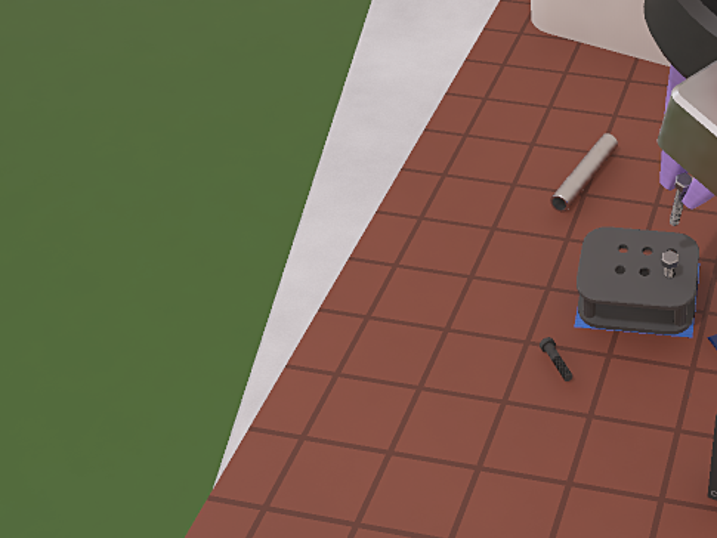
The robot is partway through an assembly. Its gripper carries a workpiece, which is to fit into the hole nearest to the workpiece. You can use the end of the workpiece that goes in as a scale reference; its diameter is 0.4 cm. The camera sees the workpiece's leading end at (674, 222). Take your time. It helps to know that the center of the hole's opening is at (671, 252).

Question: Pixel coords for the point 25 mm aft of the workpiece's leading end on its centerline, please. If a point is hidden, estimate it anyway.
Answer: (683, 184)
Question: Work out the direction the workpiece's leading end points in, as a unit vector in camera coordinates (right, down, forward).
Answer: [-0.11, 0.48, 0.87]
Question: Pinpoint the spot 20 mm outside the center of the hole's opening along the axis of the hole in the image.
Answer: (673, 221)
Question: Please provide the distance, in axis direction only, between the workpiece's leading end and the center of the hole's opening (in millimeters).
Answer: 19.2 mm
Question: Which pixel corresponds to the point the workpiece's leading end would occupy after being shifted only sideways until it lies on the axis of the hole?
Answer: (673, 222)
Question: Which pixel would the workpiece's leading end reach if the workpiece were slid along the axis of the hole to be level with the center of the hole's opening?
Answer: (672, 252)
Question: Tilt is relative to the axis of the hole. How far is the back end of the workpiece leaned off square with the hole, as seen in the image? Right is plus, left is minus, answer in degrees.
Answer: 7°
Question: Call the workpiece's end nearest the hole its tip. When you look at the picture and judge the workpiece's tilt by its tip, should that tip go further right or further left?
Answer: The tip should go further right.
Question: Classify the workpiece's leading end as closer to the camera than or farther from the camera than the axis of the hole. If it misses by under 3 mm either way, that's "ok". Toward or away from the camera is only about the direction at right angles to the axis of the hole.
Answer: ok
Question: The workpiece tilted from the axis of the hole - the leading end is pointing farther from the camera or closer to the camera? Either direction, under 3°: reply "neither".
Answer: farther
